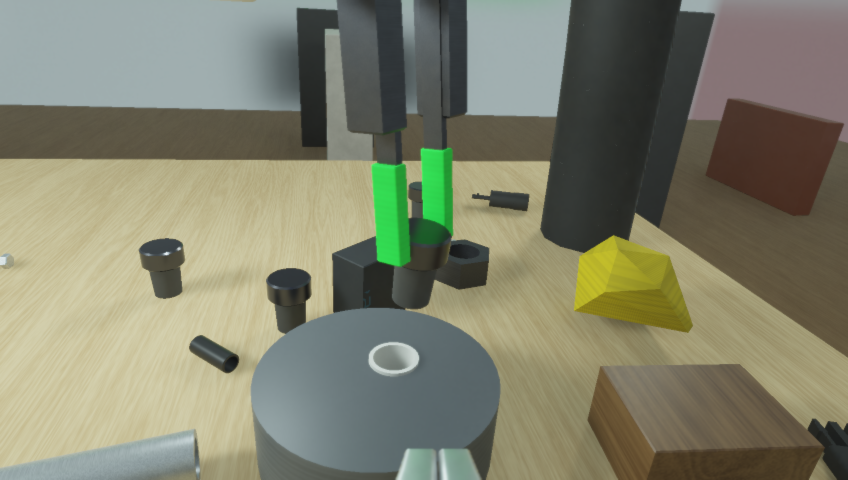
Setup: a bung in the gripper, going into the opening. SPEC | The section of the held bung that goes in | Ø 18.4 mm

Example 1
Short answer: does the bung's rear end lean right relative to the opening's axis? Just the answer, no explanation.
yes
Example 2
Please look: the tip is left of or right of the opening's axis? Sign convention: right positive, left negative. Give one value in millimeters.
6.4
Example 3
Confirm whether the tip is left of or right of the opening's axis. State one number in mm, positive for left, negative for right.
-6.4
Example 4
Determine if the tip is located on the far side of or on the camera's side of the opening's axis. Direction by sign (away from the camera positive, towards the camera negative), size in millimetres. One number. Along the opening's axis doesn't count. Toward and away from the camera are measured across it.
8.8
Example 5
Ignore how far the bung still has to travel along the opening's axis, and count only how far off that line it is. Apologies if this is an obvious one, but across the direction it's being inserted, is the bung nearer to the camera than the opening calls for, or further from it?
further
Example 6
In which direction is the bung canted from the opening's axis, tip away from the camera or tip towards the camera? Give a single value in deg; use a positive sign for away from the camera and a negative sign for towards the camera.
3
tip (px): (410, 298)
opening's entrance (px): (393, 357)
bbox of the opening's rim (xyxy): [373, 344, 414, 370]
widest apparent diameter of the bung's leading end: 38 px
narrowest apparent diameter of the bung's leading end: 21 px
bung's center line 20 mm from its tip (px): (416, 259)
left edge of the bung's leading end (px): (392, 296)
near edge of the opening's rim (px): (393, 370)
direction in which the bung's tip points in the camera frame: [-0.14, 0.88, 0.46]
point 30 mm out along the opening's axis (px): (396, 299)
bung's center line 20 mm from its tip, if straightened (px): (412, 258)
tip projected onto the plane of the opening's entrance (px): (408, 346)
